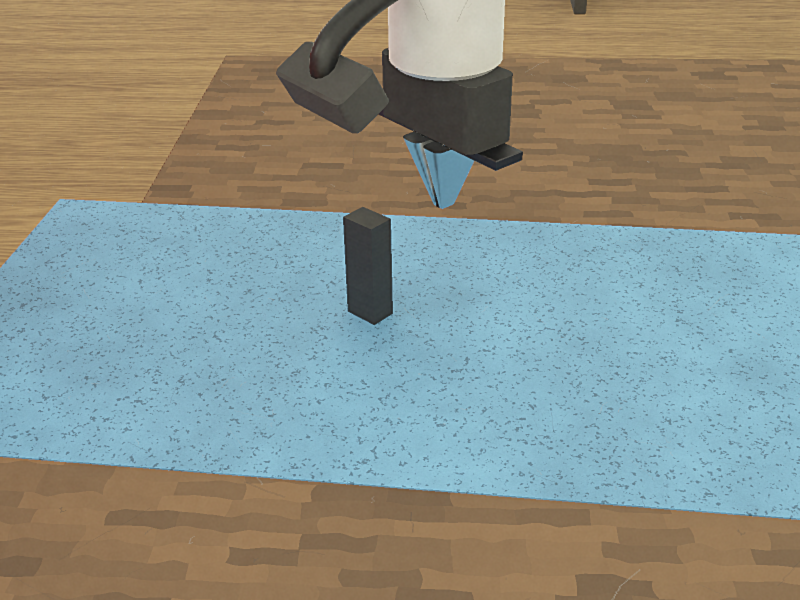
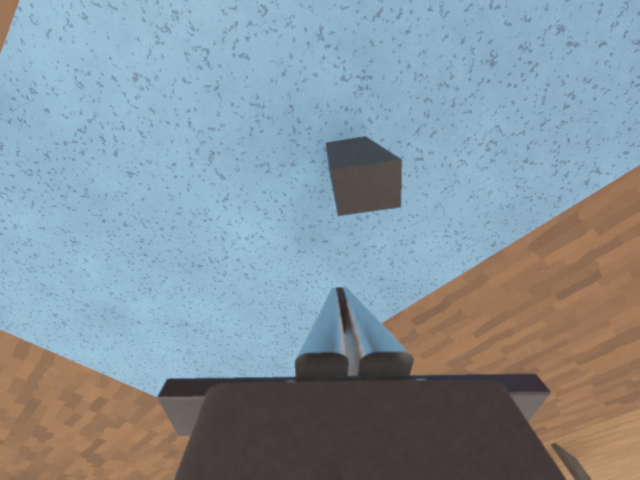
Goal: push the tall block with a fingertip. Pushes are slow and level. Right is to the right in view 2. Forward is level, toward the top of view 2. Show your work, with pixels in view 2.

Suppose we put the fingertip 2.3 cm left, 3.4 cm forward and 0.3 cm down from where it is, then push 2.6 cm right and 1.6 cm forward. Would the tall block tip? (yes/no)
Center of mass: (354, 167)
Path: (284, 227) to (351, 189)
The push is 5.6 cm up, and the edge of the base is 1.3 cm past the center of mass.
Tipping takes table friction over about 0.2, and most tables have more.
Answer: yes
